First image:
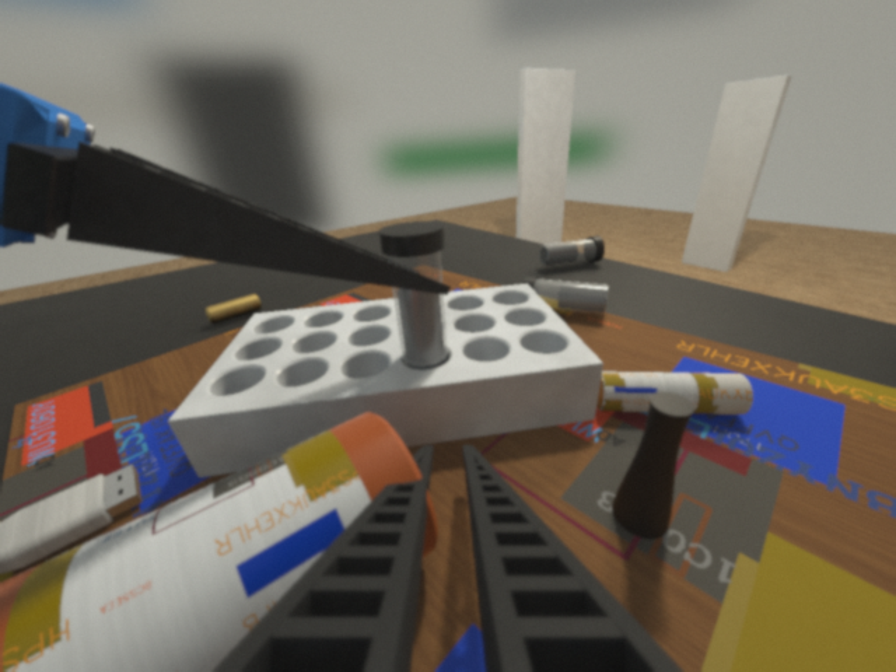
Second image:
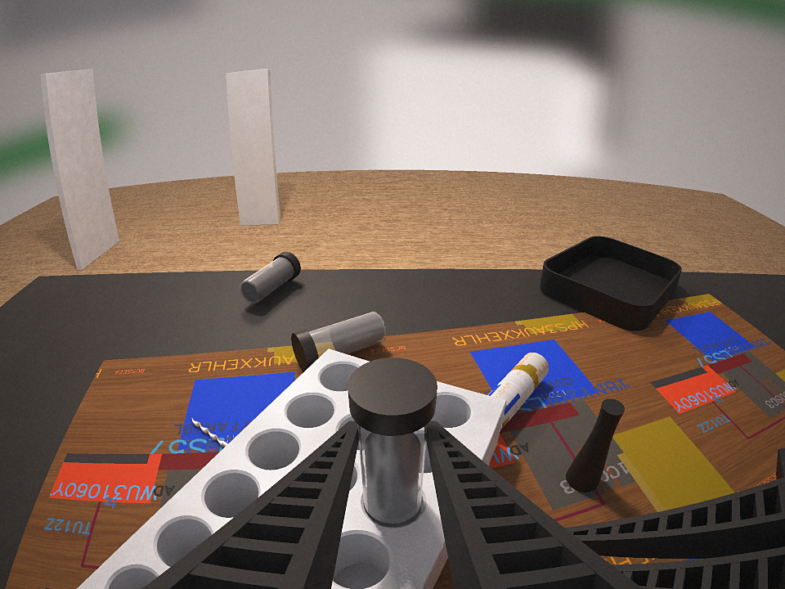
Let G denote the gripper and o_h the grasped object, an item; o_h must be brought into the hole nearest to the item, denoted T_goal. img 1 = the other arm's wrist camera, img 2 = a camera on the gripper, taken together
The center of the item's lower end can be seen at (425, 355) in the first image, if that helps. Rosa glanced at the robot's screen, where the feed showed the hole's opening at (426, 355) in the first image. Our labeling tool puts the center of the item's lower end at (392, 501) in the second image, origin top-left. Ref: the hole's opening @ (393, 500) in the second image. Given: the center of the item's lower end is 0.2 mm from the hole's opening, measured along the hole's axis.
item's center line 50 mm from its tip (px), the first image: (415, 264)
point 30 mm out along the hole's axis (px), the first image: (420, 303)
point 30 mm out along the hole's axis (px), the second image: (393, 457)
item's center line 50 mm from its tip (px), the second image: (392, 420)
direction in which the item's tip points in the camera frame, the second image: [0.00, 0.88, 0.47]
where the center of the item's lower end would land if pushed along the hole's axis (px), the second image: (392, 501)
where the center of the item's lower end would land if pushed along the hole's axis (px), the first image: (425, 355)

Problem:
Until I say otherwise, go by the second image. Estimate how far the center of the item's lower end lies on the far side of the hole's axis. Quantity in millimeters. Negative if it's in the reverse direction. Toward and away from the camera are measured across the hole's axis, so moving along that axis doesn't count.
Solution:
-0.3

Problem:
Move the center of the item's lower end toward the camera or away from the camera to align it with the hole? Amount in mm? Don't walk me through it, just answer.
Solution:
away, 0.3 mm
